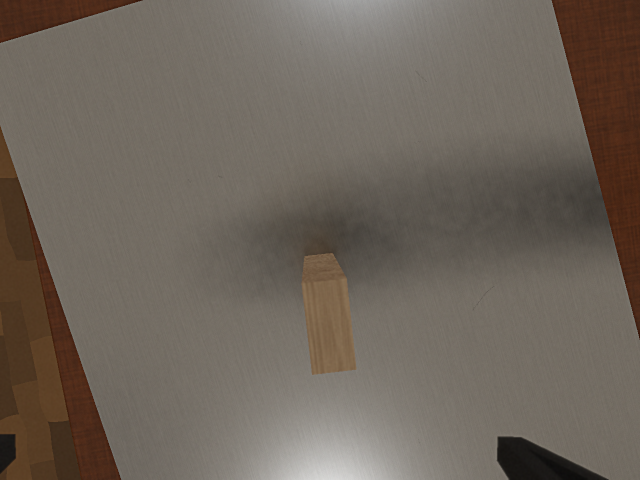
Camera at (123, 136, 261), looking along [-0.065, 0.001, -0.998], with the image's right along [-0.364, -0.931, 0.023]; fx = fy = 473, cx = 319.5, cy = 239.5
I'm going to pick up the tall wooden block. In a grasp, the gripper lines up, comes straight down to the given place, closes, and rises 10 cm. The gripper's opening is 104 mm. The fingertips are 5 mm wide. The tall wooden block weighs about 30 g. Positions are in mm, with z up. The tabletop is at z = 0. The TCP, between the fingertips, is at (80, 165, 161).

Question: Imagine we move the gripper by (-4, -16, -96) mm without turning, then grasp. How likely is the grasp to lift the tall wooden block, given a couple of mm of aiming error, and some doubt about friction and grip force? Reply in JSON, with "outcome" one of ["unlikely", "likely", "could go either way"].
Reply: {"outcome": "likely"}

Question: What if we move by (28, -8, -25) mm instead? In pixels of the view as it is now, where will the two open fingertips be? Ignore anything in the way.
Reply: (60, 290) and (452, 295)

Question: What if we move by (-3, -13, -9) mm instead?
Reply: (95, 417) and (534, 419)

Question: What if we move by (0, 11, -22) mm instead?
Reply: (28, 419) and (425, 422)

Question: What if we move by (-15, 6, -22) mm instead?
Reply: (70, 462) and (462, 464)
